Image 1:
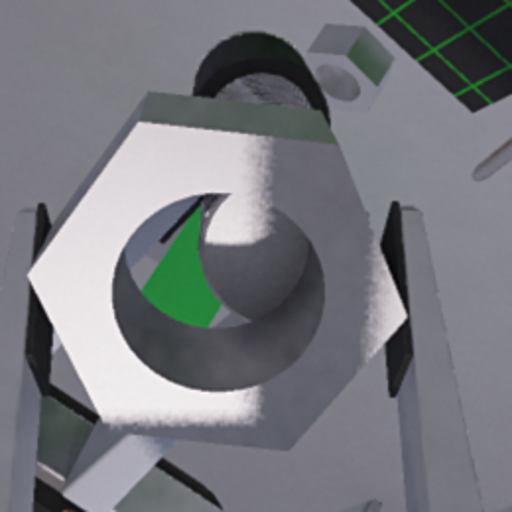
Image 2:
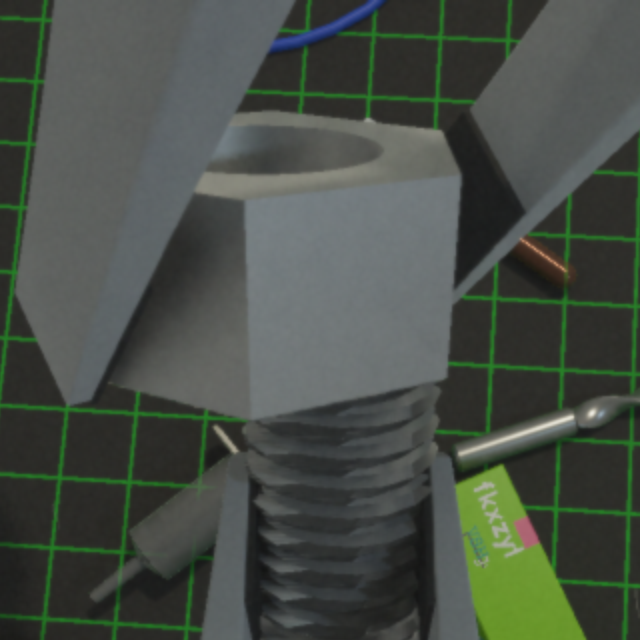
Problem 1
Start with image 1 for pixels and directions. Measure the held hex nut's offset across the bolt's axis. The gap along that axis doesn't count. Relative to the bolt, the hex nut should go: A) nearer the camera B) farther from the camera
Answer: B

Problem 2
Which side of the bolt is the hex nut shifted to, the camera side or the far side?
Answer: The camera side, 2.5 mm.

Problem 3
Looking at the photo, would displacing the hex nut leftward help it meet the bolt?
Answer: No

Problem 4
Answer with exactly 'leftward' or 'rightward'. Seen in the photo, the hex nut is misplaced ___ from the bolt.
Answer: leftward

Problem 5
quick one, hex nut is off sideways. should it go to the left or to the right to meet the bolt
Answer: to the right
